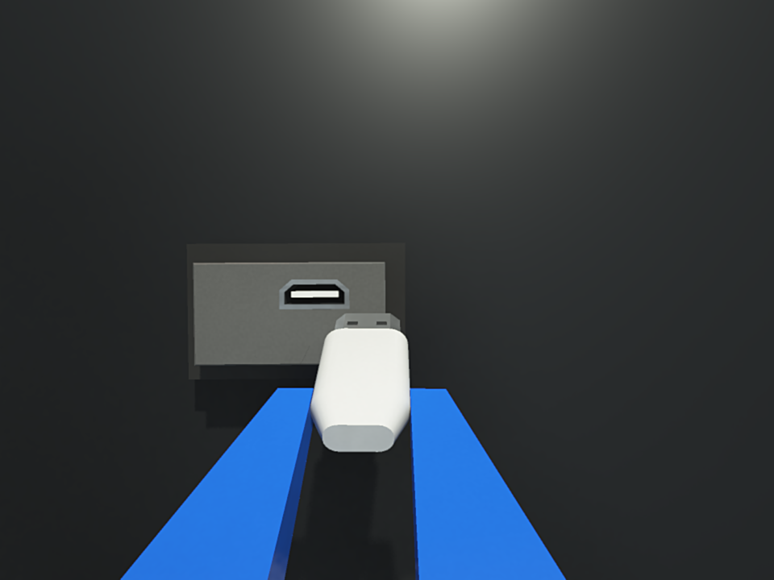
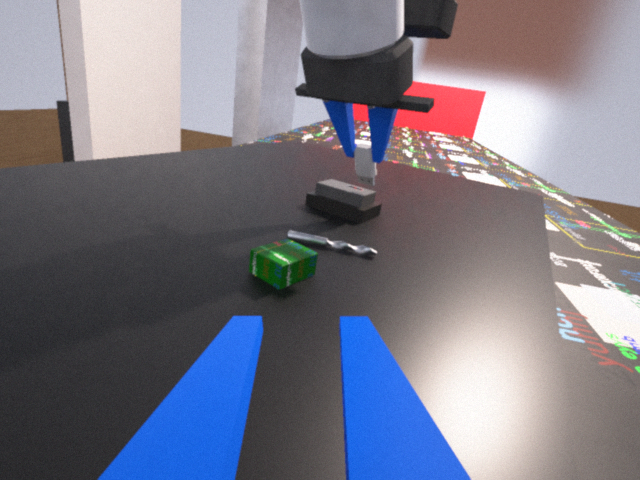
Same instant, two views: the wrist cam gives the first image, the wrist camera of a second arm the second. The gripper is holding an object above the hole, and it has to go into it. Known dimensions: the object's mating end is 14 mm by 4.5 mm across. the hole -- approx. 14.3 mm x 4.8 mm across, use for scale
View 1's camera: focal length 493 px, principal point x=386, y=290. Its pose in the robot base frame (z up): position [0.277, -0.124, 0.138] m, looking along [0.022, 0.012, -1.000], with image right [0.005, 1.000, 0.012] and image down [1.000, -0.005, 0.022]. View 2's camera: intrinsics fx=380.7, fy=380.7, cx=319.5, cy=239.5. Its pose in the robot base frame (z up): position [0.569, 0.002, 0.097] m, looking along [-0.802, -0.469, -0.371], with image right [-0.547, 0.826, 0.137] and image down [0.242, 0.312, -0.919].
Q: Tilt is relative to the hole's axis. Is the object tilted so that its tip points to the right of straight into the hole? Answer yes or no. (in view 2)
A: yes
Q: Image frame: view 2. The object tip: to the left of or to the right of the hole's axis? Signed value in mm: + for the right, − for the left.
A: 9.2
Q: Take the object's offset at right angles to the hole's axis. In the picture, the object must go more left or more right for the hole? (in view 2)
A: More left
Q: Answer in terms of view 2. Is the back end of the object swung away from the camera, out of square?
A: No
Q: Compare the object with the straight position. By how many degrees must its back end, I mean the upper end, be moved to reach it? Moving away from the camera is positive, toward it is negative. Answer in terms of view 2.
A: +25°
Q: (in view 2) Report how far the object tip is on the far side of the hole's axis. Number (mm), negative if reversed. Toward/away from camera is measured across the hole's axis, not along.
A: -10.8
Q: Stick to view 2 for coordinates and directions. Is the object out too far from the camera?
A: No
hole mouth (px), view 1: x=314, y=294
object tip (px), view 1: x=368, y=321
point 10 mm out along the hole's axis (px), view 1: x=308, y=295
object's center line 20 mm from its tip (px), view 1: x=363, y=379
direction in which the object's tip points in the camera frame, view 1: [0.01, -0.48, 0.88]
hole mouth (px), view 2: x=354, y=187
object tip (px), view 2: x=367, y=183
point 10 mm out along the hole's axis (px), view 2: x=356, y=176
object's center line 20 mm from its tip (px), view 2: x=365, y=162
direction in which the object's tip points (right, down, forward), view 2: [0.15, 0.71, 0.69]
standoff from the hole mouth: 8.2 mm
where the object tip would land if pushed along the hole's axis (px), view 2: x=365, y=192
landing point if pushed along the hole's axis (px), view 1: x=369, y=318
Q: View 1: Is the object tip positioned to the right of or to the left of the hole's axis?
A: right
